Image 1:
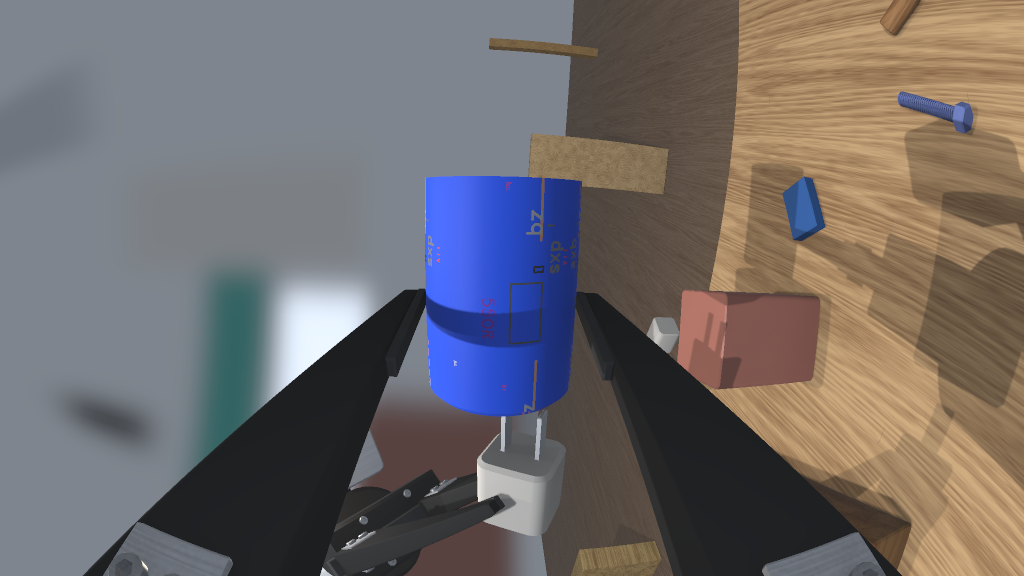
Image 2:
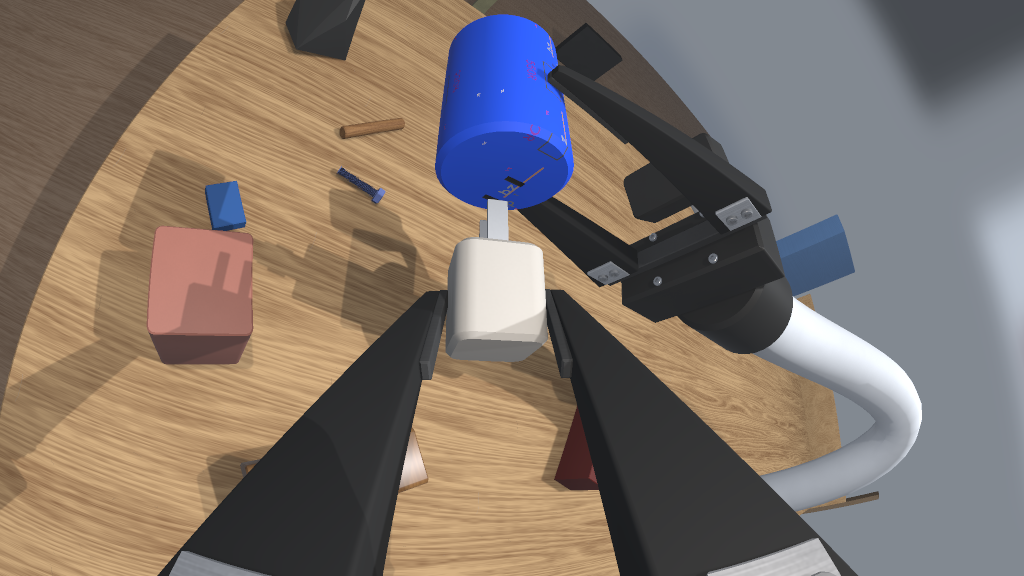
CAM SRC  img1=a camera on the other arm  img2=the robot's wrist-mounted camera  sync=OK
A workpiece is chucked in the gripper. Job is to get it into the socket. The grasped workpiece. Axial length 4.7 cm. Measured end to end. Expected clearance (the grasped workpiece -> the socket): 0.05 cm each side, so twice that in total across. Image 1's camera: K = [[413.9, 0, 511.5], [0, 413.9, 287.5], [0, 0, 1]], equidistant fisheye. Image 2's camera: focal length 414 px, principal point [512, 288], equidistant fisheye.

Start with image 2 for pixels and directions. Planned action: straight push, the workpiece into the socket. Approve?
Not yet. Turn the workpiece 24 degrees clockwise, as seen from its tail end. Shift the workpiece 3.5 mm right and 0.8 mm away from the camera. Then push it straight in.
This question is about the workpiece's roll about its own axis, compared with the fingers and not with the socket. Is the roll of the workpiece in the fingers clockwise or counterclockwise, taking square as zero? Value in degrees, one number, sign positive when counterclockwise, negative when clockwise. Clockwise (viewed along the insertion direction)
-13
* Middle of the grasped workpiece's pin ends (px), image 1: [524, 409]
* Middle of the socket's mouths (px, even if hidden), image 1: [521, 390]
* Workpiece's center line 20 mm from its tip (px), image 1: [522, 457]
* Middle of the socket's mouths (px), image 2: [503, 190]
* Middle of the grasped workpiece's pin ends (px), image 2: [492, 211]
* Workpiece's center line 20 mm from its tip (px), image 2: [493, 265]
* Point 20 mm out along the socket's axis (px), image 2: [504, 241]
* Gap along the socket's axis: 9.0 mm
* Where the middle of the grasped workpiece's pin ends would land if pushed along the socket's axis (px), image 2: [492, 189]
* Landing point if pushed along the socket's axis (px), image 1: [525, 386]
